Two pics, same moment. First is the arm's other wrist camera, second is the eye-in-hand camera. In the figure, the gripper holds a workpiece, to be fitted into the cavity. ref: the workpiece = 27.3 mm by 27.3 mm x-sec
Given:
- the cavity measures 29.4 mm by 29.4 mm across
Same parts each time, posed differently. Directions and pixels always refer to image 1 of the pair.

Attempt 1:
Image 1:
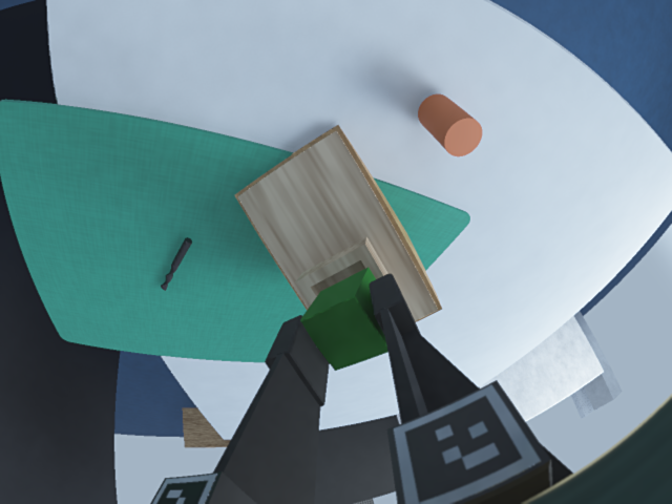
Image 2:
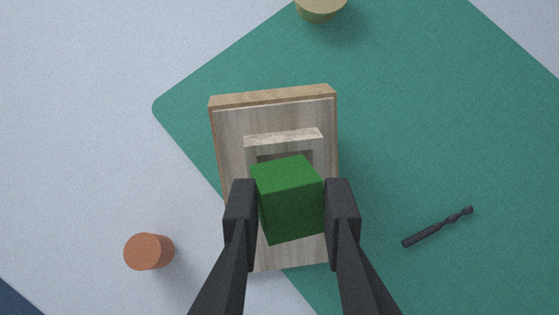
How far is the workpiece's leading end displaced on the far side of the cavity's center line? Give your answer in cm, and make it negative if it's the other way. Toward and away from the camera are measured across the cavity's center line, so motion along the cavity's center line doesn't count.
-0.23
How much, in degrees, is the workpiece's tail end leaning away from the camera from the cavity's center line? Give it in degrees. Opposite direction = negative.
5.3
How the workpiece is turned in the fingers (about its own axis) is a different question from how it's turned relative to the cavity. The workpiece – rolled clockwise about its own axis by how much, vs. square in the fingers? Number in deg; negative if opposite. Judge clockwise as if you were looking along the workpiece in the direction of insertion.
-5.4
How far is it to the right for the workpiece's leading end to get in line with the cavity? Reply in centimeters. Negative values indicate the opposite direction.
-0.48
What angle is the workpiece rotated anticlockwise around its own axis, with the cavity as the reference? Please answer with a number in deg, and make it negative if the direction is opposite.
1.4
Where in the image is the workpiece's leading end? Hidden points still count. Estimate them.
[359, 302]
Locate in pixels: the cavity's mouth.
[350, 298]
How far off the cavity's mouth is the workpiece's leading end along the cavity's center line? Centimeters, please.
0.78 cm

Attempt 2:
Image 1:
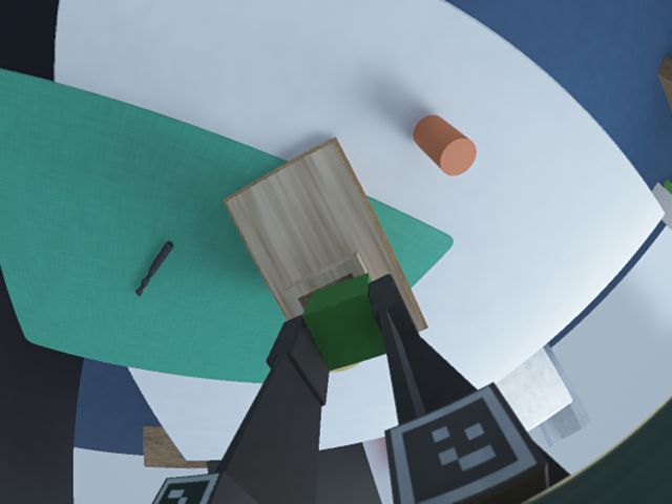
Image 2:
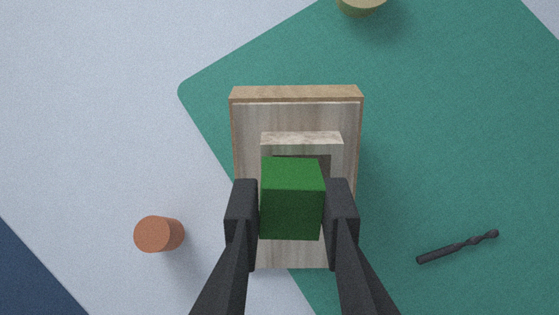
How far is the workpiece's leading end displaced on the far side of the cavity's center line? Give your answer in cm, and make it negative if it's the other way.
-0.34
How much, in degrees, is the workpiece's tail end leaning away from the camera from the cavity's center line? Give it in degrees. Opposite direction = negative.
1.6
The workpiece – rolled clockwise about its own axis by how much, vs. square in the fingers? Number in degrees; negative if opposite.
4.9
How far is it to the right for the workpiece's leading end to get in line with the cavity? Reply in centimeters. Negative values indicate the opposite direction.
-0.64
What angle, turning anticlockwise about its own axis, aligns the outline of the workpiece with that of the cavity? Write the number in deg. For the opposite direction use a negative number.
4.9
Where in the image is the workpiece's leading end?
[351, 307]
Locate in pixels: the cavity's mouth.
[337, 312]
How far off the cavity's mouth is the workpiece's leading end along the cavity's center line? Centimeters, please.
0.13 cm

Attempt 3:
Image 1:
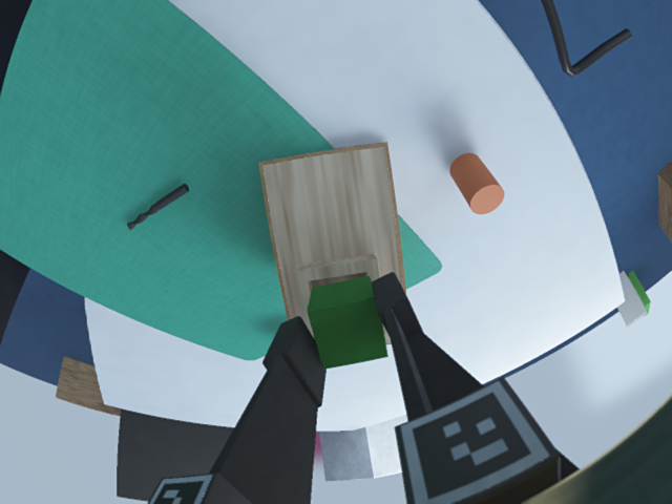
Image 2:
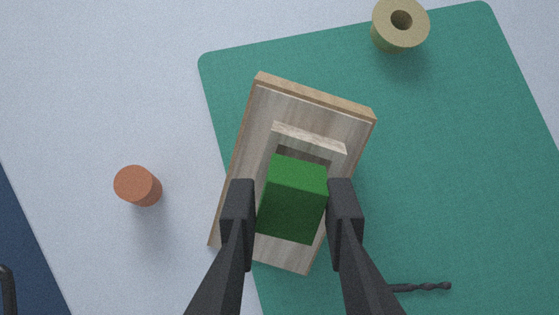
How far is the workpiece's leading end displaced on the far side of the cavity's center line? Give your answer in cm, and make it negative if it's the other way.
-0.06
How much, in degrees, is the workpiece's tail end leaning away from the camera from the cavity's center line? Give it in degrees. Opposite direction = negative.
0.4
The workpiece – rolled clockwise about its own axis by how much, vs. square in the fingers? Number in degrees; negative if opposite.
15.2
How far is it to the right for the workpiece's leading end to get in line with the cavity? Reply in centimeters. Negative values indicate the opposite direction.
-0.19
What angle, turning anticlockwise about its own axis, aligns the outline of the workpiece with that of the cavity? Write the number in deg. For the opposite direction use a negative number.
-3.2
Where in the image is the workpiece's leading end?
[346, 307]
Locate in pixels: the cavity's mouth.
[341, 304]
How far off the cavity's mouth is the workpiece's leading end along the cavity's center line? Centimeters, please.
0.73 cm

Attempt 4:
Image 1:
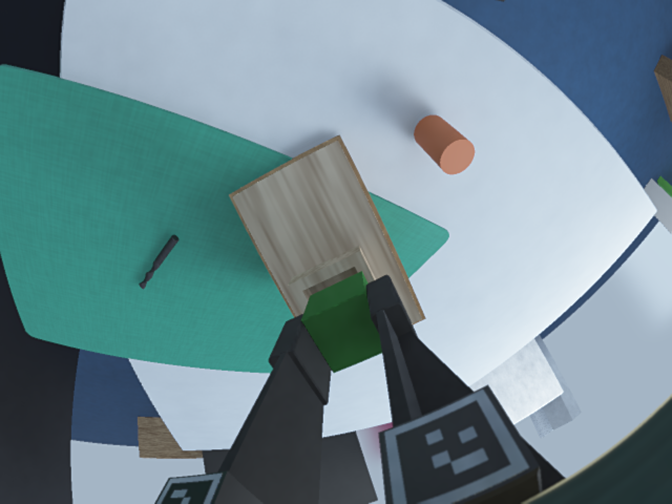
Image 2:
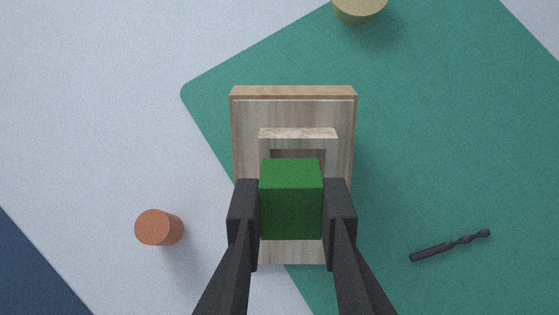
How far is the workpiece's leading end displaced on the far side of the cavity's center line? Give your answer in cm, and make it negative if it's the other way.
-0.18
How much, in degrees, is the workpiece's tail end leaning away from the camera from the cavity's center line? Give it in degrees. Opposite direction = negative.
0.1
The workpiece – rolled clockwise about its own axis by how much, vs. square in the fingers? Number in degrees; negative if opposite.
0.0
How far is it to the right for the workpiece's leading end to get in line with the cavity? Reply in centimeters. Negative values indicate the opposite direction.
-0.37
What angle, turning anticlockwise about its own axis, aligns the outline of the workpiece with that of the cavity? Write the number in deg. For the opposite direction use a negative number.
-0.6
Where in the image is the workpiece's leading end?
[348, 307]
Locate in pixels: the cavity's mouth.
[341, 303]
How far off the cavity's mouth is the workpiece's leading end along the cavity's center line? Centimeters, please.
0.95 cm

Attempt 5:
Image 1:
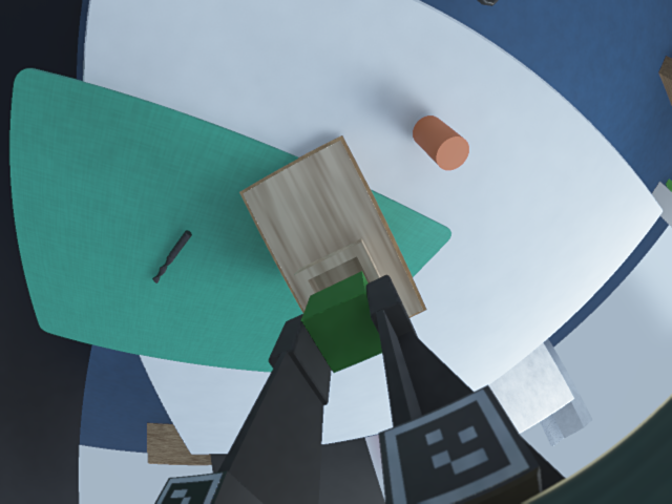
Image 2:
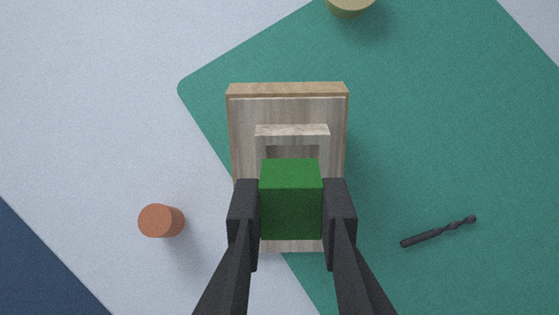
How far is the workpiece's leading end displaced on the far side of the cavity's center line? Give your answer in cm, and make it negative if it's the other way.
0.12
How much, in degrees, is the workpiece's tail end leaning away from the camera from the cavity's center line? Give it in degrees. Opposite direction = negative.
1.7
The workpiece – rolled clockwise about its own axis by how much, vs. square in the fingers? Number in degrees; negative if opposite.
0.0
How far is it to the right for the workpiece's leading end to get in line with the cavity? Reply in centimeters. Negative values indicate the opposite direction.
-0.31
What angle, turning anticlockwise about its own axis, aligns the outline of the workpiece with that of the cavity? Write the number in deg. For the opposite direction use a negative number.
0.0
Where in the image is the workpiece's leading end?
[348, 307]
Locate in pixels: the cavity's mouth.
[344, 292]
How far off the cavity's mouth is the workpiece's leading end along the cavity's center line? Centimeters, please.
1.92 cm

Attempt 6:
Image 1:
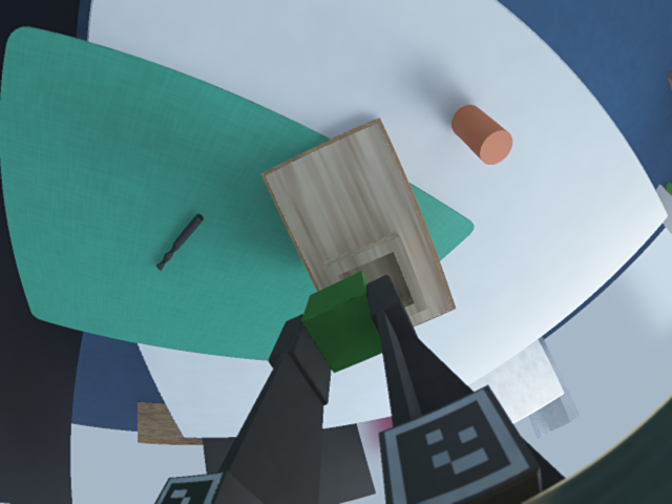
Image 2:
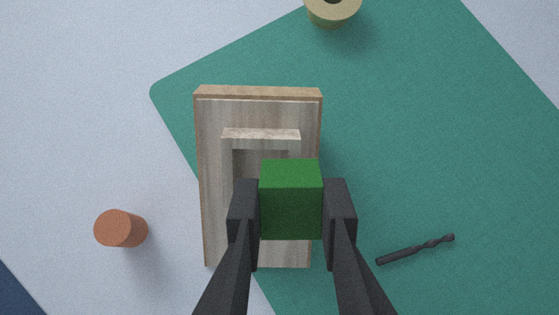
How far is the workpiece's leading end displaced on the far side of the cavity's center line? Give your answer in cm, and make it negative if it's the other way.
0.49
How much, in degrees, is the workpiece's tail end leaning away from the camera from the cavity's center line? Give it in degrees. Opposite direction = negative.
-0.4
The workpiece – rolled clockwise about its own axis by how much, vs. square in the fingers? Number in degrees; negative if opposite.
0.0
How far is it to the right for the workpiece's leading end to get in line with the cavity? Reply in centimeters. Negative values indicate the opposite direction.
1.44
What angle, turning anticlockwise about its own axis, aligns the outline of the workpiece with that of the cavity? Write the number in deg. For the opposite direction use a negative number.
-2.6
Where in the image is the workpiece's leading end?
[348, 306]
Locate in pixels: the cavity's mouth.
[377, 289]
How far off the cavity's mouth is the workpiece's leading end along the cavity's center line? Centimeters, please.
0.76 cm
